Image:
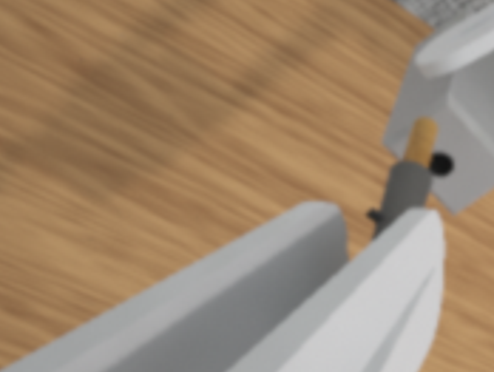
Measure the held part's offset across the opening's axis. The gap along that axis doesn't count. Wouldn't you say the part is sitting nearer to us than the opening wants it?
Yes
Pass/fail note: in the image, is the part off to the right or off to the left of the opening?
Off to the left
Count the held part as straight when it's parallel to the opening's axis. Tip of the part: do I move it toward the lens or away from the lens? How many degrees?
Away from the lens, 17°
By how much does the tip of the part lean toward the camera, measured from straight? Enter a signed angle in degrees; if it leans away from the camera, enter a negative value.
17°
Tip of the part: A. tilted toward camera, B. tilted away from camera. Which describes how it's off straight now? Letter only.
A
